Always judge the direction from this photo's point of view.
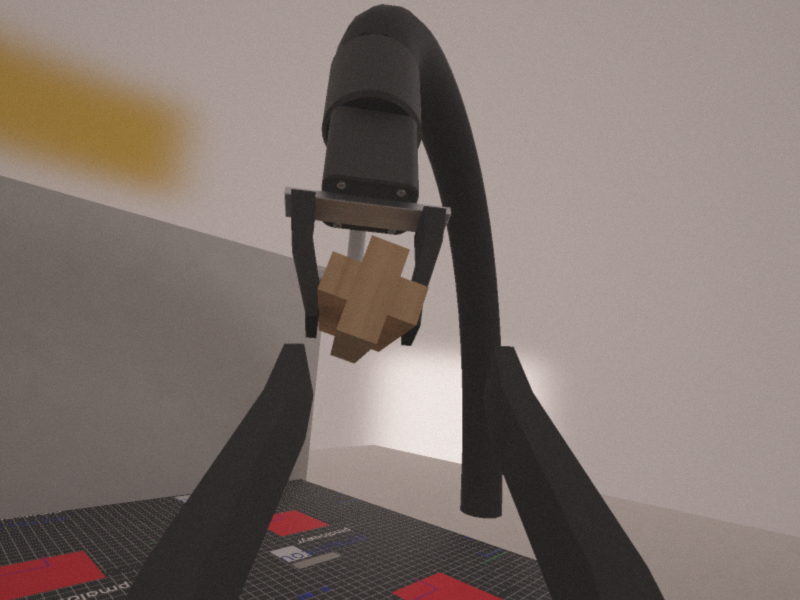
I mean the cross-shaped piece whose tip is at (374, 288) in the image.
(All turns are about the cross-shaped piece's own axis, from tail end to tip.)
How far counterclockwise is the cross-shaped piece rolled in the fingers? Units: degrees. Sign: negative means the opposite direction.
-15
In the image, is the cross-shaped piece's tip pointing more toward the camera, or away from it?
toward
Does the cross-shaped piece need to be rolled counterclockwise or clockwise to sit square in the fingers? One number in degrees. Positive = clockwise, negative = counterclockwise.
-15
